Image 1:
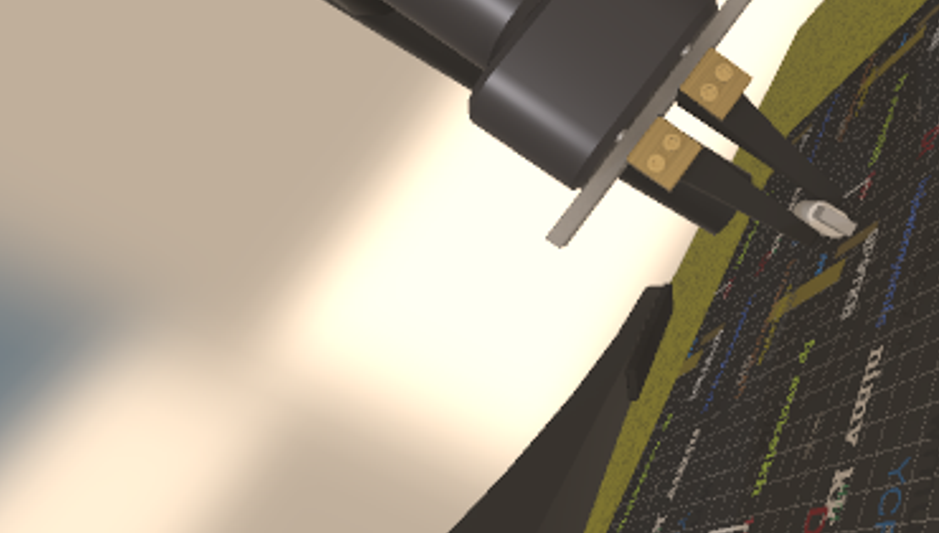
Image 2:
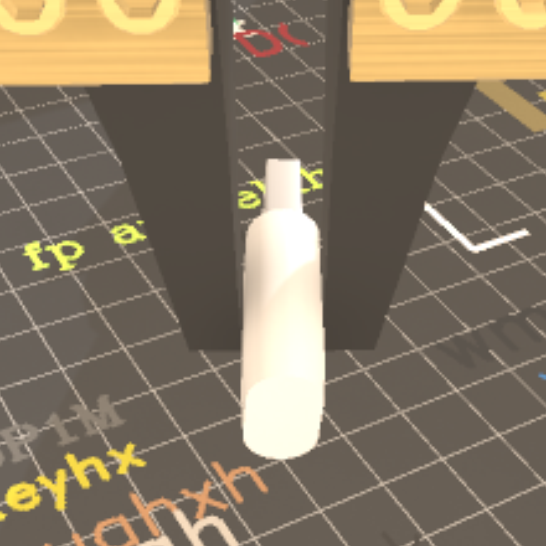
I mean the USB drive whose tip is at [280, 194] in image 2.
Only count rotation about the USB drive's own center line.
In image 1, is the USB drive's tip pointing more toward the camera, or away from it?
Toward
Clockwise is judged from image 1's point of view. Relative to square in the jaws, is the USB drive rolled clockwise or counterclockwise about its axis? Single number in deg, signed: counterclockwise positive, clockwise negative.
5
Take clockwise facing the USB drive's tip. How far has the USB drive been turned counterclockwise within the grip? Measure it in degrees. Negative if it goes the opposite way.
5
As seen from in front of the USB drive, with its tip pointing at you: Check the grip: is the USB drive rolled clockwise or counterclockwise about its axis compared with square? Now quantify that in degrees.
Counterclockwise, 5°
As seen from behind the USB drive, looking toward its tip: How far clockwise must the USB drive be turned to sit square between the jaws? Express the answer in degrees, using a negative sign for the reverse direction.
-5
